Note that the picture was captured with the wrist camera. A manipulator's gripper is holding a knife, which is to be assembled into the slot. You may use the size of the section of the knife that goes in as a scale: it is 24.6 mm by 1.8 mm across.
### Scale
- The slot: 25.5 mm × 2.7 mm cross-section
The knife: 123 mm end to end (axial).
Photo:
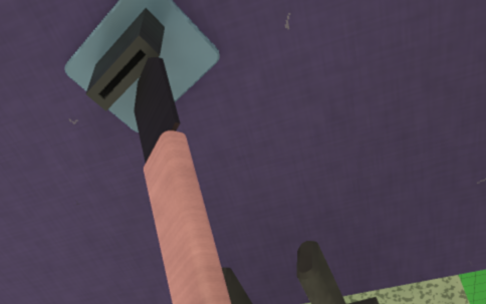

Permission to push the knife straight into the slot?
No. Swing the knife's tail end 17.9° left and 9.8° towards the camera, pivoting on its leading end. Turn it 20.0° clockwise, as seen from its tail end. Move the knife 7.4 mm left and 9.4 mm away from the camera. Then push it straight in.

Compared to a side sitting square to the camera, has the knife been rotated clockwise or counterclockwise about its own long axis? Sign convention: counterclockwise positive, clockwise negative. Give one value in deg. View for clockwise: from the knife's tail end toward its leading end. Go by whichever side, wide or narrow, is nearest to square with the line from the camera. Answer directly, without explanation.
-32.1
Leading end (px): (143, 70)
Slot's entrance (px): (121, 75)
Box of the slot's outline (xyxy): [98, 49, 145, 99]
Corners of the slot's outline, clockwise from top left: (140, 49), (145, 55), (104, 99), (98, 94)
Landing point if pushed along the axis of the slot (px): (146, 58)
